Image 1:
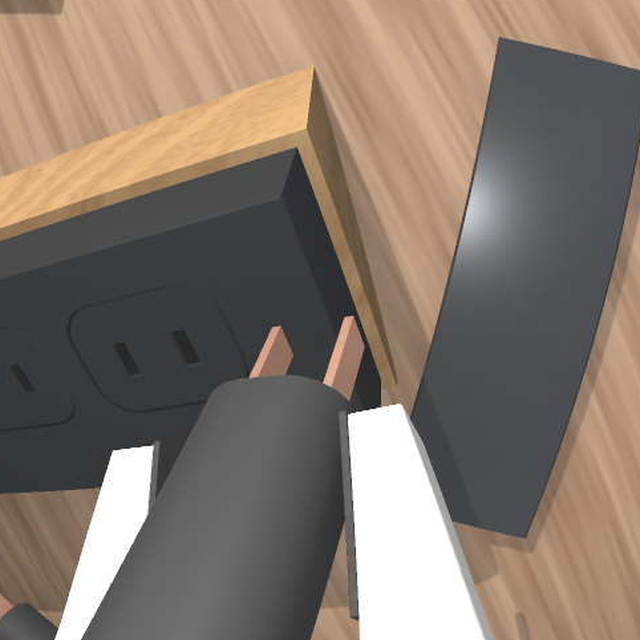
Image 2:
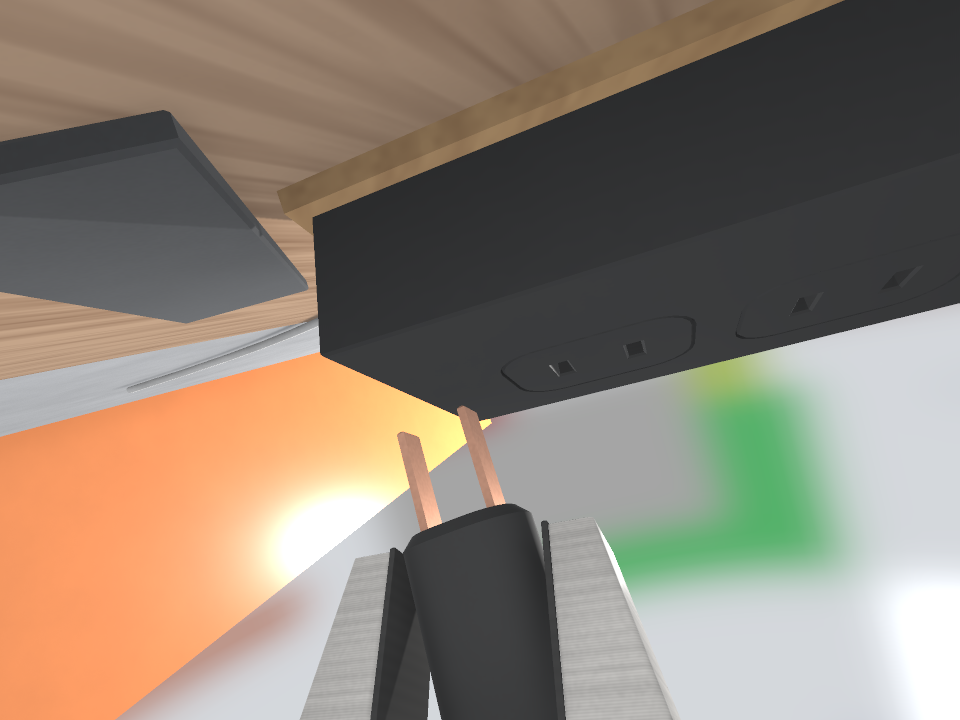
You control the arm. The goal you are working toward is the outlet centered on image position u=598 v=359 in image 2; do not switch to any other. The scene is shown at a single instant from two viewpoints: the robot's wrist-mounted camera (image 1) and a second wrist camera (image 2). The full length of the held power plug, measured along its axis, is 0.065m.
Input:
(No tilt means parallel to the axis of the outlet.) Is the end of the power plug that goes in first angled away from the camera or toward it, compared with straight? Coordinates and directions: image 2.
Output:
away

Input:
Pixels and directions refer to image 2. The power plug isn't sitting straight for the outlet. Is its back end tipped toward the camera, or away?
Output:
Toward

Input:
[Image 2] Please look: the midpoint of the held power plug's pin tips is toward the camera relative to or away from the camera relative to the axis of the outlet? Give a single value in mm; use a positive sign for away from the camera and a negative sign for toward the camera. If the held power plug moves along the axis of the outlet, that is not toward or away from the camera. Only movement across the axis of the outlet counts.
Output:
7

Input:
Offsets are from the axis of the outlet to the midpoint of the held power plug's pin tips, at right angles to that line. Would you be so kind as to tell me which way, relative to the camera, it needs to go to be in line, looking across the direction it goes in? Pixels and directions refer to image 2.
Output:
Toward the camera

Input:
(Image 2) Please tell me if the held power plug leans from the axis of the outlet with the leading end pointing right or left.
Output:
left

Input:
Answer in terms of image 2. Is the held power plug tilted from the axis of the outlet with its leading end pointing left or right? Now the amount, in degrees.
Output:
left, 8°

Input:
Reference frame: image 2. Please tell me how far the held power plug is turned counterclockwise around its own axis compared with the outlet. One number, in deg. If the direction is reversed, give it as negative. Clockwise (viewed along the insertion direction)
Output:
0

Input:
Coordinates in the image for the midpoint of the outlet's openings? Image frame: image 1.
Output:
(155, 354)

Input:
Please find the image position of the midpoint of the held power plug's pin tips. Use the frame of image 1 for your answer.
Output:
(318, 335)

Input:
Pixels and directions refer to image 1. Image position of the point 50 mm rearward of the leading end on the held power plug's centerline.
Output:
(214, 603)

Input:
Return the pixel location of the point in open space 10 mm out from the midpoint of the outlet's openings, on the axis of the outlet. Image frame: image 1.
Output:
(138, 388)

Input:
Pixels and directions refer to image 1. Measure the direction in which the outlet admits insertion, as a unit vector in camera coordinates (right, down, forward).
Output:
[0.16, -0.42, 0.89]

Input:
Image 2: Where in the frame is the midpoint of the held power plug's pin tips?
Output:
(436, 421)

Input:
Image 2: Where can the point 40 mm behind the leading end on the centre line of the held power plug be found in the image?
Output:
(502, 654)

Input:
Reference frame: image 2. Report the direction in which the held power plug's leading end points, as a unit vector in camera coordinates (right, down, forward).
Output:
[-0.29, -0.87, 0.40]

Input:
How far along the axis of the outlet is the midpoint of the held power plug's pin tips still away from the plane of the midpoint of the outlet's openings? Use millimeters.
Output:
4 mm

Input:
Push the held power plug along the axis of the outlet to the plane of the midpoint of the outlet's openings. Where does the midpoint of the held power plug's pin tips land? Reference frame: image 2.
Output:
(434, 402)

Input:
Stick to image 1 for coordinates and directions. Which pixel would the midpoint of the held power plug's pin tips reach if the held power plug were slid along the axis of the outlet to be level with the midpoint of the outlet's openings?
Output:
(320, 322)

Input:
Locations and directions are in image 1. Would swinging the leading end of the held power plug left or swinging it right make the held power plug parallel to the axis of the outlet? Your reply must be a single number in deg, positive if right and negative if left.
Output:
-6

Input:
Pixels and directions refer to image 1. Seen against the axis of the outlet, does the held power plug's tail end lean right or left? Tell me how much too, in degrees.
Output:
left, 6°
